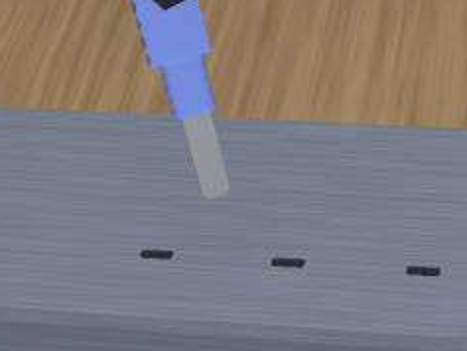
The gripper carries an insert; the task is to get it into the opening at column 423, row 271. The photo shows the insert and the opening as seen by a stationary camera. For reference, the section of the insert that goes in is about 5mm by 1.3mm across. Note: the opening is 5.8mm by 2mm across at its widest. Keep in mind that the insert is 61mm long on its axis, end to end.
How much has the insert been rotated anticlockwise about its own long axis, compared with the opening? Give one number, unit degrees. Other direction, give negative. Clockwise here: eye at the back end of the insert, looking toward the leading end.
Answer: +27
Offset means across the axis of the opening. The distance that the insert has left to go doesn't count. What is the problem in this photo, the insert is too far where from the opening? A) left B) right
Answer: A
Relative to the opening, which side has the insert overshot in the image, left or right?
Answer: Left
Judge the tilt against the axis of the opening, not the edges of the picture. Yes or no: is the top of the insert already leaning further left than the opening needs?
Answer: yes
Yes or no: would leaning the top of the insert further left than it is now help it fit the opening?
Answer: no
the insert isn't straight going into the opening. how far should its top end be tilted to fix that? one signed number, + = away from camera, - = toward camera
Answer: -15°
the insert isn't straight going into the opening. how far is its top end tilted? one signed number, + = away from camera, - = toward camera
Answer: +15°
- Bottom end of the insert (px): [217, 196]
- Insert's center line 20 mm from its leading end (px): [188, 89]
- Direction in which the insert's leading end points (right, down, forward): [0.20, 0.87, 0.45]
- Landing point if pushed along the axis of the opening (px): [233, 285]
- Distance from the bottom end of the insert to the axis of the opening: 34.0 mm
